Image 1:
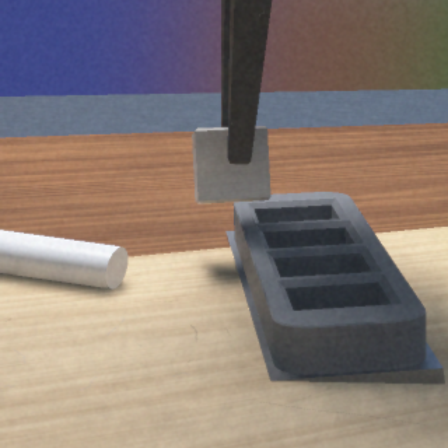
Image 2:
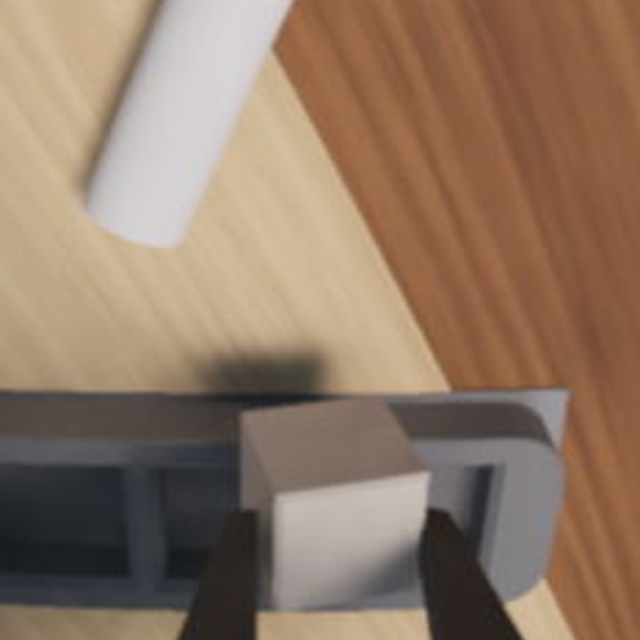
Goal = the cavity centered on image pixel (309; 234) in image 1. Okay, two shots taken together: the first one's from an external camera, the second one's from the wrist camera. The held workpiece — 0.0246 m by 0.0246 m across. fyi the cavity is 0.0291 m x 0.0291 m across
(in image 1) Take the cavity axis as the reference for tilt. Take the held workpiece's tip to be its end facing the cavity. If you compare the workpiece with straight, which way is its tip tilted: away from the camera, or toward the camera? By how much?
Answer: Toward the camera, 13 degrees
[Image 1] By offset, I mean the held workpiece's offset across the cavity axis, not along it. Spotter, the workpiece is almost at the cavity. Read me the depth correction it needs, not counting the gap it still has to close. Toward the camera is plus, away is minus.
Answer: +11 mm
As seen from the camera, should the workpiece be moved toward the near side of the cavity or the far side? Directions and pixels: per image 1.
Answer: near
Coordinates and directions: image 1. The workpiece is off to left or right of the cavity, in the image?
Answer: Left
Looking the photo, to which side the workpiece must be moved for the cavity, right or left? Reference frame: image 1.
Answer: Right
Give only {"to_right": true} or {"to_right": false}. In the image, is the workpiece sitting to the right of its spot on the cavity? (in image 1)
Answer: {"to_right": false}
